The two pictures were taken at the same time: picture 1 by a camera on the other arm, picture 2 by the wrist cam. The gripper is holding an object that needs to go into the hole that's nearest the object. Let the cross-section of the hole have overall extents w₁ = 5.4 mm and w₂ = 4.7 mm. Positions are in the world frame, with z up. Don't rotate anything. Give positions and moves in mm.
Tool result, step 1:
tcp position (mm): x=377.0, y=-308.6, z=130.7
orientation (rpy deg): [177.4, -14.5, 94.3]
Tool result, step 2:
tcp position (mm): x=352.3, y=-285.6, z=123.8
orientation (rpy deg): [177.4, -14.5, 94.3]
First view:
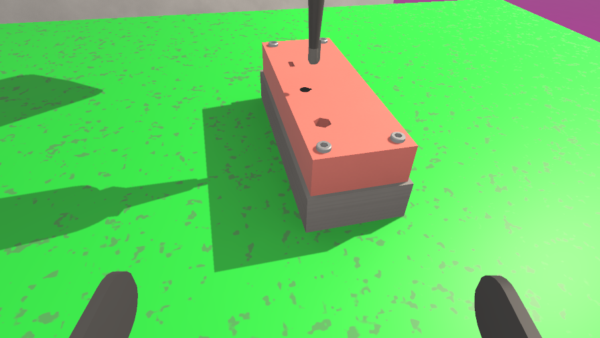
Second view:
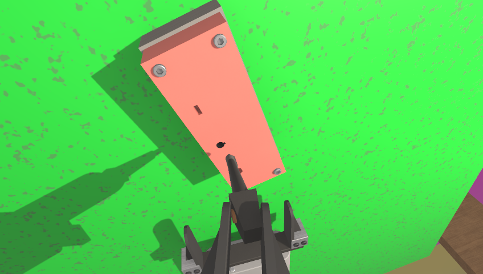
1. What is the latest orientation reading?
[177.4, -14.5, 94.3]

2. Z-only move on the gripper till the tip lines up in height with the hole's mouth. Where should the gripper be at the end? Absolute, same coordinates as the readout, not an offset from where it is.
x=352.3, y=-285.6, z=112.1

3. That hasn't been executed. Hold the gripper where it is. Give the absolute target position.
x=352.3, y=-285.6, z=123.8

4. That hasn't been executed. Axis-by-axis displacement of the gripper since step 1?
x=-24.7, y=23.0, z=-6.9

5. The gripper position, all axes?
x=352.3, y=-285.6, z=123.8
